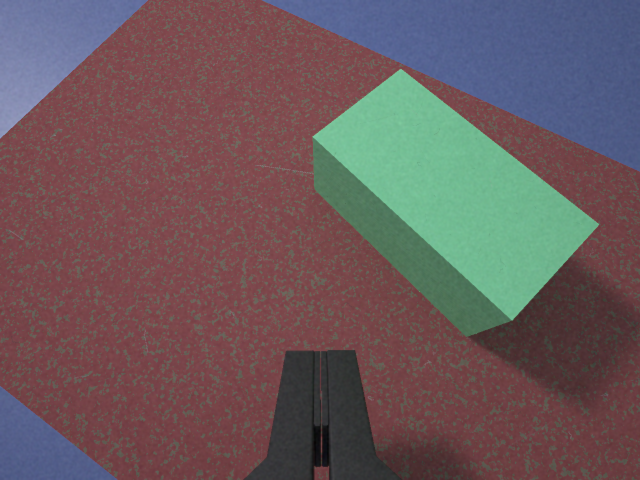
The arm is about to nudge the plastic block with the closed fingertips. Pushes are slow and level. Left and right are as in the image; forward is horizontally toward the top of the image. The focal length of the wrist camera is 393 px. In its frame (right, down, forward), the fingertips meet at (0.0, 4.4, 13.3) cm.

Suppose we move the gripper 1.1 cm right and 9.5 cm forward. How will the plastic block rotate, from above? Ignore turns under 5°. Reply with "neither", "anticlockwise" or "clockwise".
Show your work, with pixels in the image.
The push goes from (320, 370) to (347, 134).
In the image, it goes mostly up.
The center of mass is at (433, 204). Projected to the push's height, it's at (443, 187).
The push's line passes left of the center of mass.
Pushing up, left of the center of mass, turns it clockwise.
Answer: clockwise

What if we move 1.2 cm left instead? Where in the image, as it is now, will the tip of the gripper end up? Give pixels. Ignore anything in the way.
(285, 370)

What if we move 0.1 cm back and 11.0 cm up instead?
(320, 322)
